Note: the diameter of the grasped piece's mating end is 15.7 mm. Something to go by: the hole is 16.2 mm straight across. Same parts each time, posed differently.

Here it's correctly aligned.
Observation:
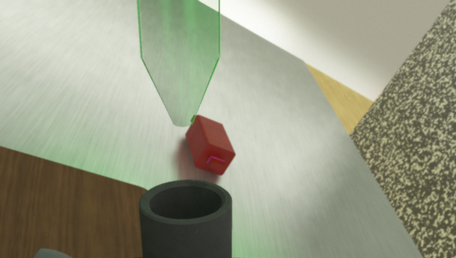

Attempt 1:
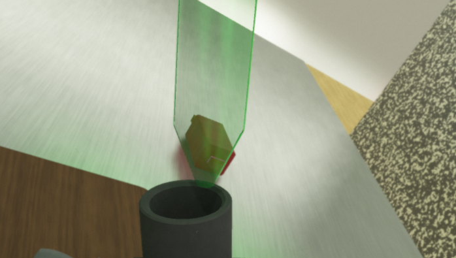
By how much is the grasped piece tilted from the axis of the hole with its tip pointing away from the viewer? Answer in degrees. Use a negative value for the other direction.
-1
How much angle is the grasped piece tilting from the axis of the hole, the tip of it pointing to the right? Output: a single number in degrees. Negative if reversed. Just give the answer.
-5
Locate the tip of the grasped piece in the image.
[205, 184]
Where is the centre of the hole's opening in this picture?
[185, 199]
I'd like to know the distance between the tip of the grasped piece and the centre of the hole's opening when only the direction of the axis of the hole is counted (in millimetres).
1.7 mm

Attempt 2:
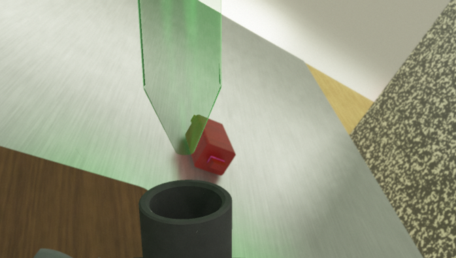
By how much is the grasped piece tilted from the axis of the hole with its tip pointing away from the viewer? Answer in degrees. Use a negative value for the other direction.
0
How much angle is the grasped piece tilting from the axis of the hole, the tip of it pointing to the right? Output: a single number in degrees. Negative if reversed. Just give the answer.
0
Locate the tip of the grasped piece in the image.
[184, 151]
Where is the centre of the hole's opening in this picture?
[185, 199]
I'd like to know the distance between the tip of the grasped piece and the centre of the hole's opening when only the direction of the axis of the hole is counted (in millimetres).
11.4 mm

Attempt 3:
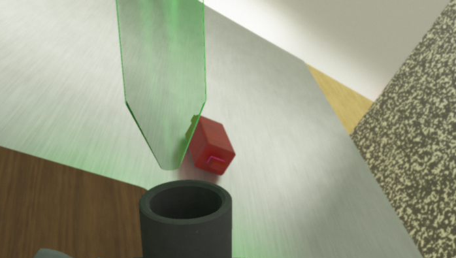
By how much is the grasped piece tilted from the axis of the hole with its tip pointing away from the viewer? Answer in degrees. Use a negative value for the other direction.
-1
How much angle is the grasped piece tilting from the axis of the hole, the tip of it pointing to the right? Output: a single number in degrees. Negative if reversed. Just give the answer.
1
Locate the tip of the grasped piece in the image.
[170, 166]
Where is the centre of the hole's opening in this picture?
[185, 199]
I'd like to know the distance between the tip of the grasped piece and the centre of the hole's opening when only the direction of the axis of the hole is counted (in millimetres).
10.2 mm

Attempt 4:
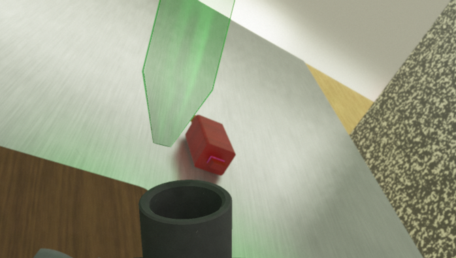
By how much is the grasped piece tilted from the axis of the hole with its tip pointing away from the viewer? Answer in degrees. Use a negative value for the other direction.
-20
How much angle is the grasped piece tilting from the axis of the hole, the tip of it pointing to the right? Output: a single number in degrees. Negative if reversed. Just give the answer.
-16
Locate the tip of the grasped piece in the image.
[161, 144]
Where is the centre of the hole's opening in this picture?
[185, 199]
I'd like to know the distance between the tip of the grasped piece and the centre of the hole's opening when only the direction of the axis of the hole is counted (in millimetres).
12.2 mm

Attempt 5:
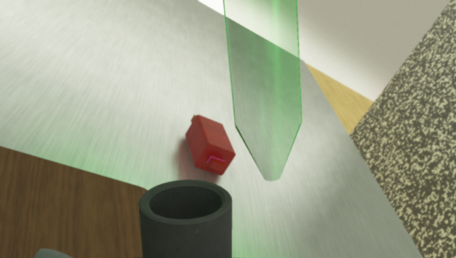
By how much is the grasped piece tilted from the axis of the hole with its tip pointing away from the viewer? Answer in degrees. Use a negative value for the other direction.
-2
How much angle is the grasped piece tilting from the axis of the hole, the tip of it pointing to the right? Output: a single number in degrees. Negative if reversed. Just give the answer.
6
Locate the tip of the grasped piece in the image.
[272, 177]
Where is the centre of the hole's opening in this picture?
[185, 199]
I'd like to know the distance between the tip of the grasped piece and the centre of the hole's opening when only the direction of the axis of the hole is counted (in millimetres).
0.4 mm

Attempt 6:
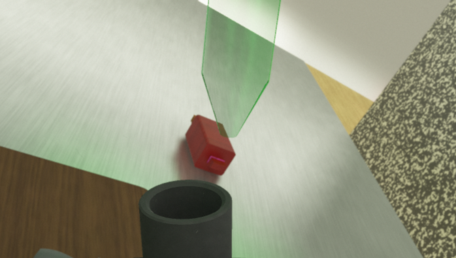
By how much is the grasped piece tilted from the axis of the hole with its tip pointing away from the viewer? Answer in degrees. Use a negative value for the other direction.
-2
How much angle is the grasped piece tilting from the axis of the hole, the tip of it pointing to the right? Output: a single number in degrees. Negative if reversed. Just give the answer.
-6
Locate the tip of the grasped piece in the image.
[228, 135]
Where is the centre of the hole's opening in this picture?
[185, 199]
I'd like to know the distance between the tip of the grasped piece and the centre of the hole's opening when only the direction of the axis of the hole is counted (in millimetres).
10.5 mm

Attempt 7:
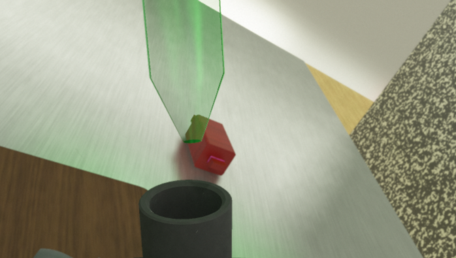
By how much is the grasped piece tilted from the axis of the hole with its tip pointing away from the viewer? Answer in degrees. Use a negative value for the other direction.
-10
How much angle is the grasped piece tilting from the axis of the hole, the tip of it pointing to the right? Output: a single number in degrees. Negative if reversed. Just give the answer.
3
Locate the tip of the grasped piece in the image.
[192, 141]
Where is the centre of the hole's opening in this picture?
[185, 199]
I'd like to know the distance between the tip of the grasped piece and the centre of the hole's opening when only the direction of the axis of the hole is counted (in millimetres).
13.1 mm
